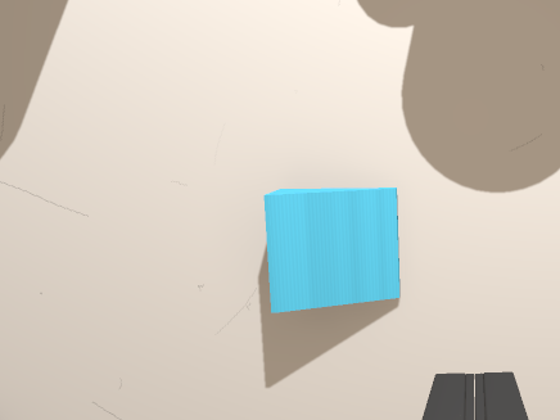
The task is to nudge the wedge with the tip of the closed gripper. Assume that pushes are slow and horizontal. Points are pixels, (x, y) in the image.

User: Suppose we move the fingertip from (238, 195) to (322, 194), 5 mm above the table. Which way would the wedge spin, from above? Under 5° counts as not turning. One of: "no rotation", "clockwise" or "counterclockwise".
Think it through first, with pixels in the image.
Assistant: In the image, it goes mostly right.
The center of mass is at (322, 247).
The push's line passes above the center of mass.
Pushing right, above the center of mass, turns it clockwise.
Answer: clockwise
